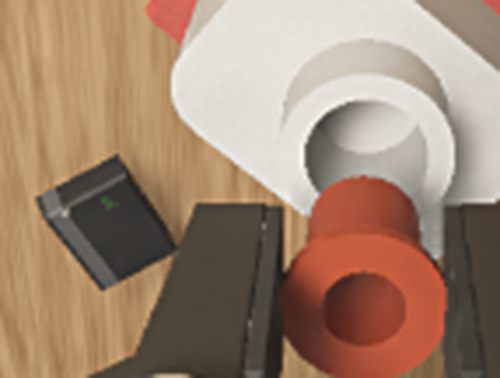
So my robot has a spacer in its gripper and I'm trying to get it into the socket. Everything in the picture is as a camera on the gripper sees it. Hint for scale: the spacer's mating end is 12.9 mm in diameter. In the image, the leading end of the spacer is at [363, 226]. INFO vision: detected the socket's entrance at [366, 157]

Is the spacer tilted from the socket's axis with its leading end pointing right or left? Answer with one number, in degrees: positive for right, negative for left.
0
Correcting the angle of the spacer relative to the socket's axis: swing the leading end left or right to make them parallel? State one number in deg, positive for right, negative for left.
0
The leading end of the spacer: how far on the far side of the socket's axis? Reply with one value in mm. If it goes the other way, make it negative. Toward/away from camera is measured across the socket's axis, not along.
-0.3
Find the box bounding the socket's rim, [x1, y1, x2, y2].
[303, 99, 428, 213]
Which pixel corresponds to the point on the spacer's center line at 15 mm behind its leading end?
[363, 291]
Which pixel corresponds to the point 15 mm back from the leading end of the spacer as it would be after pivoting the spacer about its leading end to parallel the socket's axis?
[363, 291]
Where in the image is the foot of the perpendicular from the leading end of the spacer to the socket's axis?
[366, 229]
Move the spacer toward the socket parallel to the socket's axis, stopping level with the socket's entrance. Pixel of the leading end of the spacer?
[363, 155]
